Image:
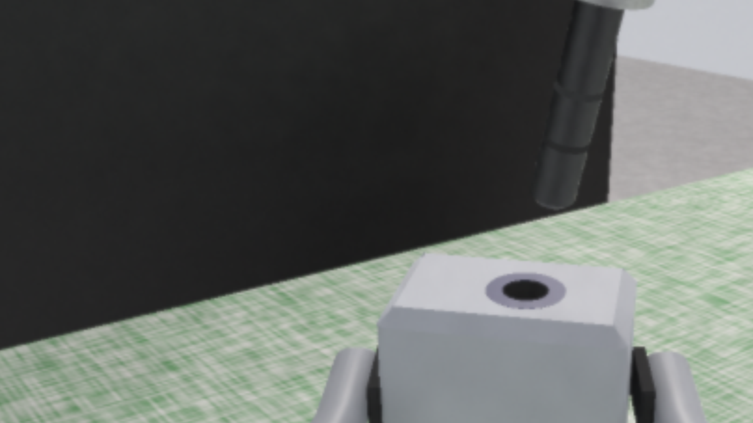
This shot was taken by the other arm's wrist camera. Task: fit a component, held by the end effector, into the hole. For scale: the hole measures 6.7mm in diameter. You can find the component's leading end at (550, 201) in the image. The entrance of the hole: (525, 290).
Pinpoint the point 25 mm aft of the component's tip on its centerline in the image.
(593, 29)
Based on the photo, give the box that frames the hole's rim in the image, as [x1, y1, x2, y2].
[502, 280, 549, 301]
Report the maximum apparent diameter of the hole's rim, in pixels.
47 px
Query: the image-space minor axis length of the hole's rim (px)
21 px
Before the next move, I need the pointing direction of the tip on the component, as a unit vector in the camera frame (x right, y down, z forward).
[-0.19, 0.83, 0.52]
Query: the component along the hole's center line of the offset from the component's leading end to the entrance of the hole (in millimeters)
12.5 mm
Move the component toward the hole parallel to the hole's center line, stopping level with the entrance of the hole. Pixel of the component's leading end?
(548, 281)
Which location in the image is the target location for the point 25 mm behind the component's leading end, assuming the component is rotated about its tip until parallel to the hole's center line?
(555, 19)
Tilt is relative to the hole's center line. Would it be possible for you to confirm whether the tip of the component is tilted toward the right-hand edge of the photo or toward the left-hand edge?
It is tilted toward the left-hand edge.
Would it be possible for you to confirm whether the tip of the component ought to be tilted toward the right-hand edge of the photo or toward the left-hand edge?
It ought to be tilted toward the right-hand edge.
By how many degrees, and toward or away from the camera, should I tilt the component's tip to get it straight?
7 degrees, toward the camera.
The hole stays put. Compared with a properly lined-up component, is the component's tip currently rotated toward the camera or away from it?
The tip is rotated 7° away from the camera.
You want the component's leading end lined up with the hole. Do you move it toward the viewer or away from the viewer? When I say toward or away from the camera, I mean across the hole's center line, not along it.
toward
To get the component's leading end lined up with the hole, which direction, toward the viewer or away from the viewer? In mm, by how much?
toward, 2.9 mm
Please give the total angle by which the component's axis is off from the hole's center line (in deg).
13 deg
